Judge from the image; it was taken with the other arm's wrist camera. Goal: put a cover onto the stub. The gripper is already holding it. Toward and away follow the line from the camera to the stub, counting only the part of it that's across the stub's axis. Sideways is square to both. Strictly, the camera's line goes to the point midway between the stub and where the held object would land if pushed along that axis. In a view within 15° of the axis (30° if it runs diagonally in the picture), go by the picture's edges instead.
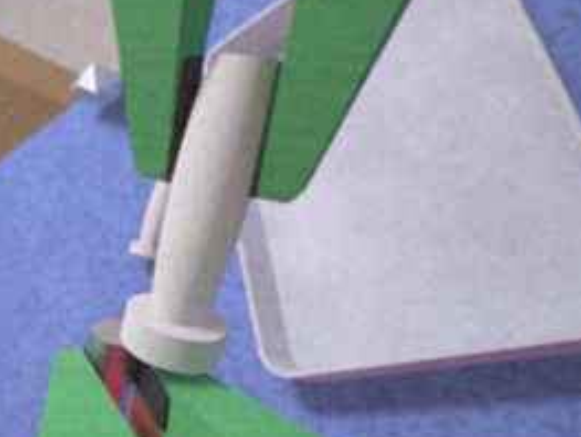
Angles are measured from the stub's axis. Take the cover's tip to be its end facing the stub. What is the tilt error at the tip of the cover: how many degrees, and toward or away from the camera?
3° toward the camera
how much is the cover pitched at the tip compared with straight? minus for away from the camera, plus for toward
+3°
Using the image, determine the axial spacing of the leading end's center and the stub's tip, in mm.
2.1
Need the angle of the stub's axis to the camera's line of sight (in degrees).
60
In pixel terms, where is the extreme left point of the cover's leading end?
(120,334)
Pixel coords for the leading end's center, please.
(168,346)
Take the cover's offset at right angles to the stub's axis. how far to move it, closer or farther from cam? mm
farther, 5.9 mm
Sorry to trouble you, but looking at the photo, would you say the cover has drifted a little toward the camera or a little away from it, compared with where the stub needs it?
toward
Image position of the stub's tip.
(116,331)
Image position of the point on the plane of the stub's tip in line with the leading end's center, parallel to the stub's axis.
(167,354)
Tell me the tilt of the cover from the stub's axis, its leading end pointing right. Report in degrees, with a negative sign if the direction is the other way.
-4
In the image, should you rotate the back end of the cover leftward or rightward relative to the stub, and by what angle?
Leftward, 4°
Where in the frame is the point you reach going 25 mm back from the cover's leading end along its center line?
(196,242)
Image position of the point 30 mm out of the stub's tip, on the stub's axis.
(131,214)
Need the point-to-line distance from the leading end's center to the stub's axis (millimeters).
13.3
